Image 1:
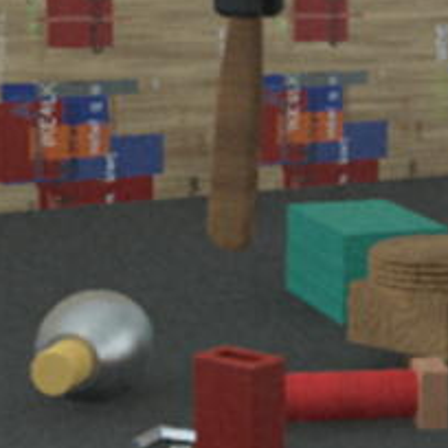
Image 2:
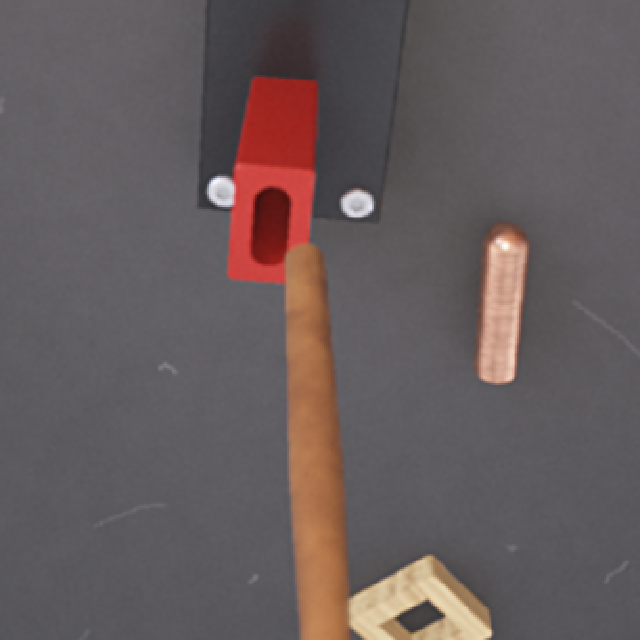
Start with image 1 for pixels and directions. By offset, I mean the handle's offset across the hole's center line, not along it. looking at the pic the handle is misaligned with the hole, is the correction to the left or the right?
to the right

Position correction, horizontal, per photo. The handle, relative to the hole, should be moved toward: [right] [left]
Right

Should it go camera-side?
Yes.

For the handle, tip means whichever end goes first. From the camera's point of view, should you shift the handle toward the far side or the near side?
The near side

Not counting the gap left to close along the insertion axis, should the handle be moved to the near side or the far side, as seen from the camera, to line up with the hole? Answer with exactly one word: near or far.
near

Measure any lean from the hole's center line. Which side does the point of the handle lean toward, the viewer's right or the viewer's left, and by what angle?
The viewer's left, 3.5°

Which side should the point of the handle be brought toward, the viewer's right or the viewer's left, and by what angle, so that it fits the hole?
The viewer's right, 3.5°

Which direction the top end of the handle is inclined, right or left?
It is inclined to the right.
